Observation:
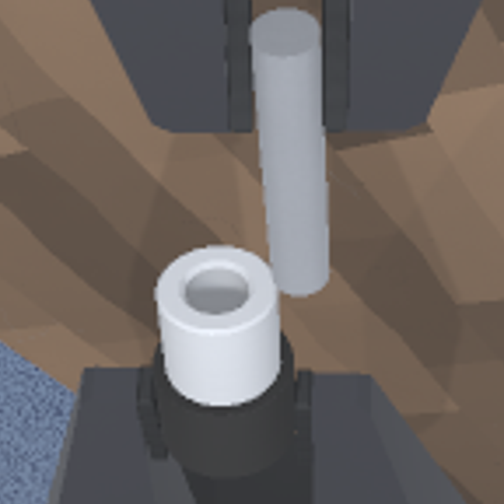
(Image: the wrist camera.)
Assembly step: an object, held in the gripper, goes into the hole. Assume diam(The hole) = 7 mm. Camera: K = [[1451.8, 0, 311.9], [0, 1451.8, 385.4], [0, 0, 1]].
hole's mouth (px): (216, 287)
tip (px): (300, 272)
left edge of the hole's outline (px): (184, 288)
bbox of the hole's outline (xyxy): [184, 264, 248, 310]
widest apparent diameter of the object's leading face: 58 px
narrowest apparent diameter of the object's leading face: 45 px
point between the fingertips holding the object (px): (288, 117)
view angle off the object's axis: 39°
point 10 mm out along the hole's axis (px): (211, 219)
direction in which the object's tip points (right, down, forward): [0.03, 0.57, 0.82]
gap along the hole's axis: 8 mm
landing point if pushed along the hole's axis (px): (301, 327)

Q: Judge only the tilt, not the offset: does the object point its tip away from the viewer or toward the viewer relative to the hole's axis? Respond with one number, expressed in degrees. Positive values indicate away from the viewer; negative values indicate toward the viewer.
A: 5

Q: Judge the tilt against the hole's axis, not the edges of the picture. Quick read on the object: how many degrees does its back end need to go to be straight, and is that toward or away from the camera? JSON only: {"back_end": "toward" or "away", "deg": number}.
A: {"back_end": "away", "deg": 5}

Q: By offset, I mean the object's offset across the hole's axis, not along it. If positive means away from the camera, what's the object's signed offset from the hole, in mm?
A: -7 mm
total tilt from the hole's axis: 5°
